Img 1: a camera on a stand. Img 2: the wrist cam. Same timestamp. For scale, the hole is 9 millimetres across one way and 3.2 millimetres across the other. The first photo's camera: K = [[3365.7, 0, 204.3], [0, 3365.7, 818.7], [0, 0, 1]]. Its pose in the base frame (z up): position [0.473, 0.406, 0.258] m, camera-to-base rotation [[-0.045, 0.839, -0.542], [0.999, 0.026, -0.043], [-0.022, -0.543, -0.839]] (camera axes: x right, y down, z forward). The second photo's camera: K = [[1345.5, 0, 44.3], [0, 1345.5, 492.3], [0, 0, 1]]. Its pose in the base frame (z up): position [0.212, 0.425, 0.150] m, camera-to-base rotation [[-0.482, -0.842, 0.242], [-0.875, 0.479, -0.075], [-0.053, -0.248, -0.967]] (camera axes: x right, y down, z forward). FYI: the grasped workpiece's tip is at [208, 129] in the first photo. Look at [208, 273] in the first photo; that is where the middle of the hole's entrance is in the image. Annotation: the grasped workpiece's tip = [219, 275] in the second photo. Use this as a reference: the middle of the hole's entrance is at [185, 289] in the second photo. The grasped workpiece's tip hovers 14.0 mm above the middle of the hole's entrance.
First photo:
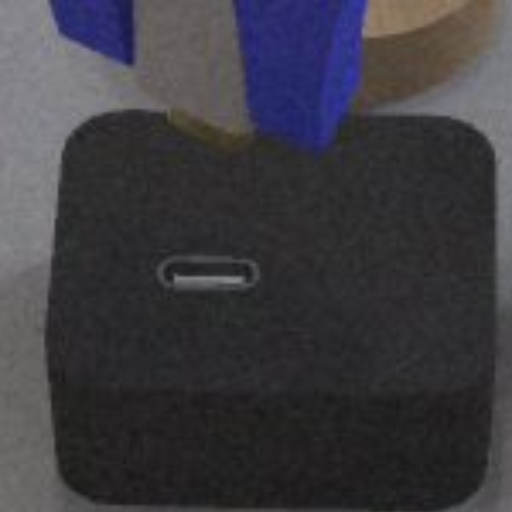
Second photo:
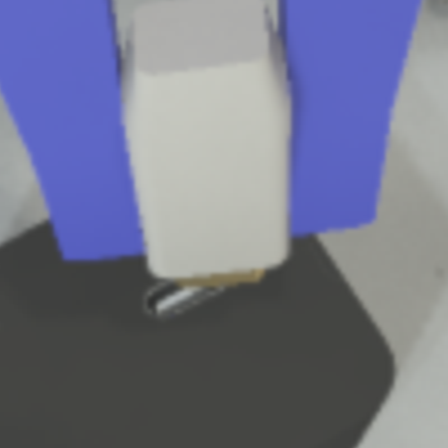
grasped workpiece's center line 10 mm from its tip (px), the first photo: [210, 63]
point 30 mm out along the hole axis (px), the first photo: [200, 40]
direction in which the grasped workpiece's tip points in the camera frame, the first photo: [-0.01, 0.40, 0.91]
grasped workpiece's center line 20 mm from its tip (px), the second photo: [208, 148]
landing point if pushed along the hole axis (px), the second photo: [209, 329]
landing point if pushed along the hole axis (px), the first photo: [211, 233]
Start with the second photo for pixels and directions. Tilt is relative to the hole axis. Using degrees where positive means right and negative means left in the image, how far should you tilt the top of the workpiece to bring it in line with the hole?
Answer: 7.3°
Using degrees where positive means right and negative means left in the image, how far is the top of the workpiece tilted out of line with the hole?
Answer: -7.3°
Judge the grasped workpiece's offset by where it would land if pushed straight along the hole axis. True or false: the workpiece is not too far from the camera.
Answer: True
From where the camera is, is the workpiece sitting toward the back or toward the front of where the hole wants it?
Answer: front
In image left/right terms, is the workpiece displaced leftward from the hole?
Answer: No
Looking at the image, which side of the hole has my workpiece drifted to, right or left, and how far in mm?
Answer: Right, 3.0 mm
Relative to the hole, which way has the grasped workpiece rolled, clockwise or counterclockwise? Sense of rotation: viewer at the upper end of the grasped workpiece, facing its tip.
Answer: clockwise
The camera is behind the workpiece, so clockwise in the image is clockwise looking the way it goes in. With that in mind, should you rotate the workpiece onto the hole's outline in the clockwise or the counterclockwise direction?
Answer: Rotate it in the counterclockwise direction.
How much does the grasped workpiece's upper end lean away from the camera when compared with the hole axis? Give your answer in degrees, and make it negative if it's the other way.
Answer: 5.7
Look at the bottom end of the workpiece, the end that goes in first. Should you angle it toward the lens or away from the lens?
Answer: away
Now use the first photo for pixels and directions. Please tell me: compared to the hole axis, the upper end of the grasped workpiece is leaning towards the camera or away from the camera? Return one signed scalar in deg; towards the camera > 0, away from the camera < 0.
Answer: 9.1
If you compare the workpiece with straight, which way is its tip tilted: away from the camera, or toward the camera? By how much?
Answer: Away from the camera, 9.1 degrees
